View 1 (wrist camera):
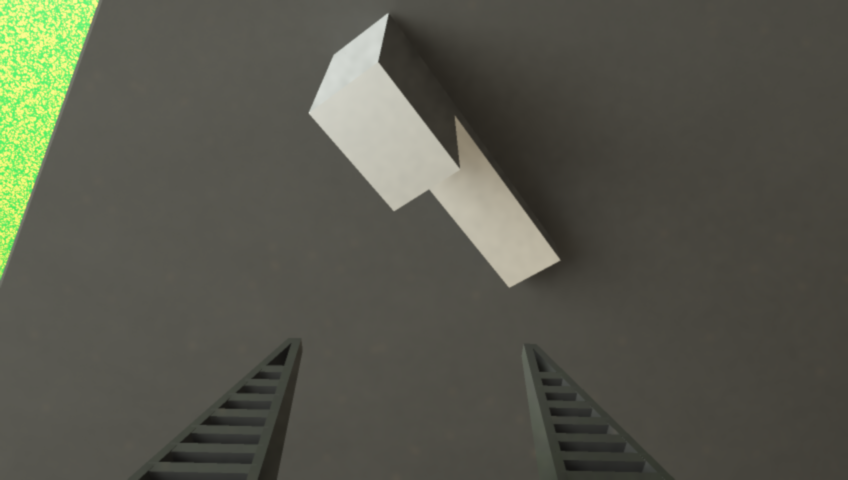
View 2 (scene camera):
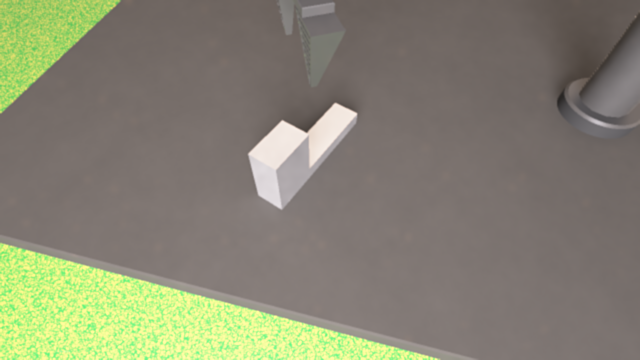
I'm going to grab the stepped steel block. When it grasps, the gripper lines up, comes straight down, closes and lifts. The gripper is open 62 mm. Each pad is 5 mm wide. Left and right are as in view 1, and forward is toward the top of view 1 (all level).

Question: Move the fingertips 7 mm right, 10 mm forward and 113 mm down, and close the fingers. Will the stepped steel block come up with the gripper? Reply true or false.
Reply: false

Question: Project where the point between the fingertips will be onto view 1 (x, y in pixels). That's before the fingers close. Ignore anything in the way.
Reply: [432, 145]
